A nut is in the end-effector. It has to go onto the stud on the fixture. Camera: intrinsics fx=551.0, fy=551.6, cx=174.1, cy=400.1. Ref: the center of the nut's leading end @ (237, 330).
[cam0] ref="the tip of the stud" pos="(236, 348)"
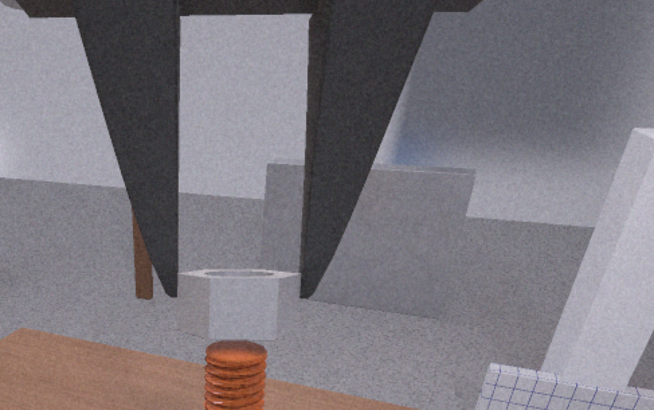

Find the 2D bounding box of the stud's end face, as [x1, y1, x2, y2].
[207, 340, 265, 358]

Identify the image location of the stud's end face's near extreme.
(235, 358)

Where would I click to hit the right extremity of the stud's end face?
(265, 349)

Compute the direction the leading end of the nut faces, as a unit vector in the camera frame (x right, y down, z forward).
[0.00, 0.95, 0.30]

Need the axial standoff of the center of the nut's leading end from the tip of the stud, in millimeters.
6.2 mm

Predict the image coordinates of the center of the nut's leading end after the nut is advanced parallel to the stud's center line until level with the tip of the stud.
(236, 349)

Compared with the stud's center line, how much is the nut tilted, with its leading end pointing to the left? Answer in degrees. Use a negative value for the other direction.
-0.3

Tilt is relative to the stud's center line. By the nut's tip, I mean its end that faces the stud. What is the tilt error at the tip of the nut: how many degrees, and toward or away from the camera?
6.3° toward the camera
